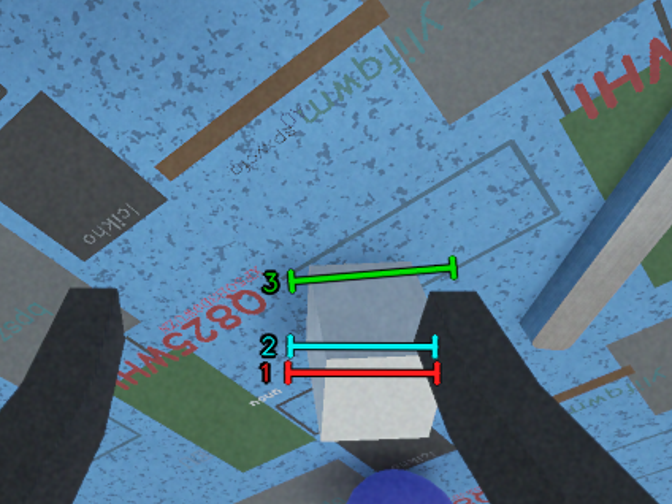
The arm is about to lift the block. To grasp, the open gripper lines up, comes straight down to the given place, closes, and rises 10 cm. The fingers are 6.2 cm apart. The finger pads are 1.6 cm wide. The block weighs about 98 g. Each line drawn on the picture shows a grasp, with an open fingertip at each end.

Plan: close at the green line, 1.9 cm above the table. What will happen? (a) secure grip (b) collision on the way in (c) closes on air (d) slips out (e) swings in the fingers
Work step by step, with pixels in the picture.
Open fingertips: [291, 281] and [453, 267]
Way in: clear.
Between the pads: nothing. They close 0.4 cm to the side of it.
Answer: c
